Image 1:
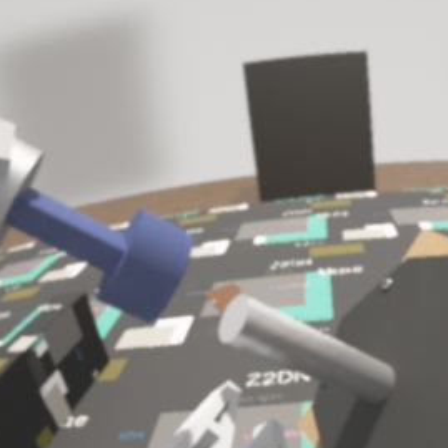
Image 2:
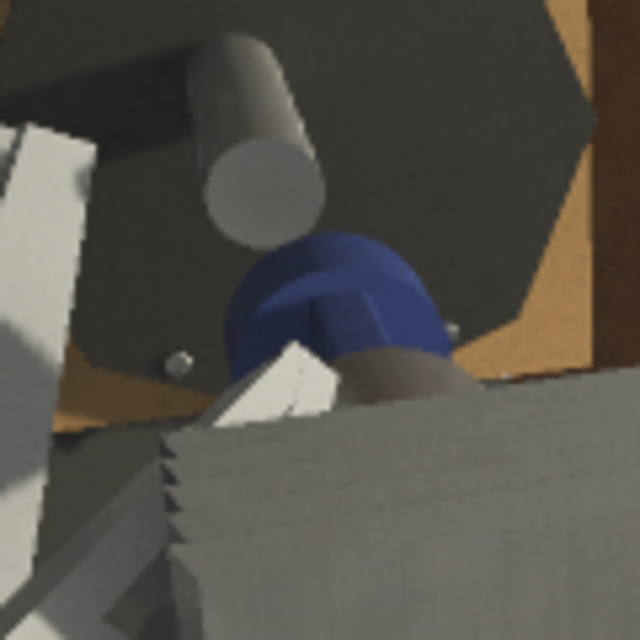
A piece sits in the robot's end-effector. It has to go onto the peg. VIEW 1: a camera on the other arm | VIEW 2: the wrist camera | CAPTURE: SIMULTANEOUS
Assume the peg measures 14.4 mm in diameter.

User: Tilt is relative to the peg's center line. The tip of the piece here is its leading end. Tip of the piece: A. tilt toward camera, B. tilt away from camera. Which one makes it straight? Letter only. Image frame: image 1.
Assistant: B
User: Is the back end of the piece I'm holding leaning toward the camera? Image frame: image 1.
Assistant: No.
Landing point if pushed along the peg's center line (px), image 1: [251, 317]
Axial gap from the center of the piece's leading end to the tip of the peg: 24.8 mm
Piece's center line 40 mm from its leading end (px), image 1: [15, 202]
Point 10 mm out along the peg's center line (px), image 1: [202, 304]
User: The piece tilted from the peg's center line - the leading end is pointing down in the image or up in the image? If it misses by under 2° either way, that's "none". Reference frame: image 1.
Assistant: none
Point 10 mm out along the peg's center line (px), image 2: [273, 218]
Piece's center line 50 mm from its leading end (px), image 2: [400, 518]
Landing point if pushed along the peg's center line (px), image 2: [306, 257]
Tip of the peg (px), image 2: [266, 193]
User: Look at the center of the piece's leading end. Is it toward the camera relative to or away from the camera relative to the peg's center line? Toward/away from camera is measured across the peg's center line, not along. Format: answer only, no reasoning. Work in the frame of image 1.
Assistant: Toward
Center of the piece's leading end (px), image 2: [329, 328]
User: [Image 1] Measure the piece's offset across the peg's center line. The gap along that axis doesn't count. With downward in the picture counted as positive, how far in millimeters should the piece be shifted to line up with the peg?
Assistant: +2.2 mm
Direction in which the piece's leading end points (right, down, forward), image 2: [-0.35, -0.30, 0.89]
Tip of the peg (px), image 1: [233, 318]
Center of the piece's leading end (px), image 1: [167, 278]
